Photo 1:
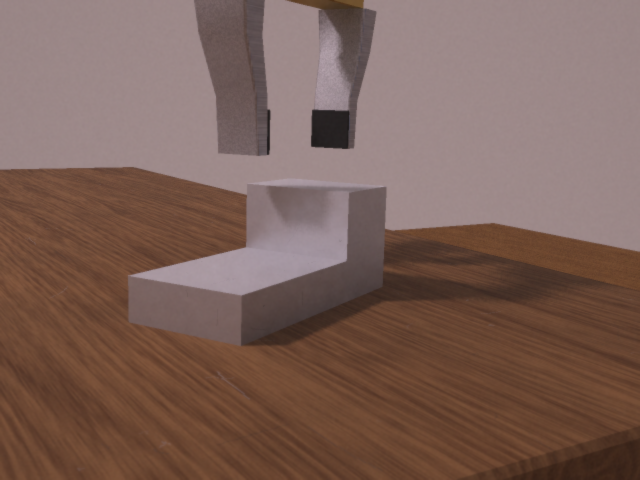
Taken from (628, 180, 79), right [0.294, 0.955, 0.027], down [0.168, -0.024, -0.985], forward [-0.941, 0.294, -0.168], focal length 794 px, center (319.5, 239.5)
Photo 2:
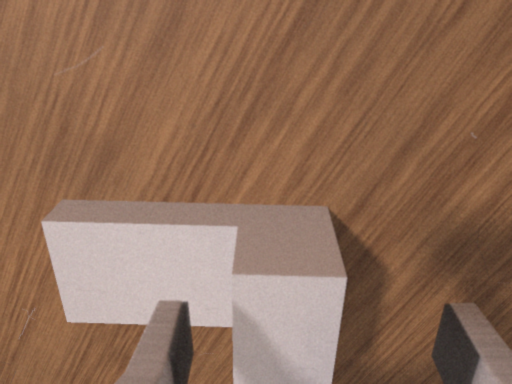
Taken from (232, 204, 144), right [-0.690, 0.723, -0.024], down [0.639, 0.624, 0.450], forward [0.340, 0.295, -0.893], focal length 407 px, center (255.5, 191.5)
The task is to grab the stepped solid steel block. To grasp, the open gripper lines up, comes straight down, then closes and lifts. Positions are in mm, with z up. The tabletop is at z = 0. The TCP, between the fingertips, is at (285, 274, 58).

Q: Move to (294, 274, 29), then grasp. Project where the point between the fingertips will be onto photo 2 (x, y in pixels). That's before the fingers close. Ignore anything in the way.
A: (286, 280)

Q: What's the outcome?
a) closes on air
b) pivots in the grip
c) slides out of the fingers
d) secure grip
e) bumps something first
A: d
